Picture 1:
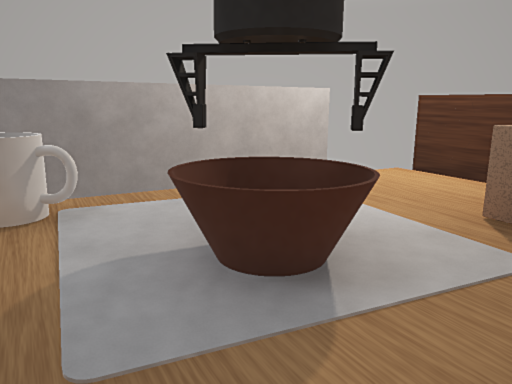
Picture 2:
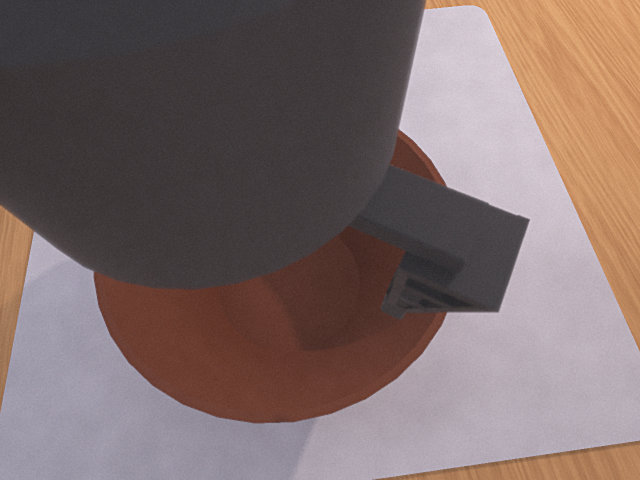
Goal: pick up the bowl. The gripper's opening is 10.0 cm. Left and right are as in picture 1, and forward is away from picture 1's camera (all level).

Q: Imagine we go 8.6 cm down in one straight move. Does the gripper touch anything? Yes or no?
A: Yes
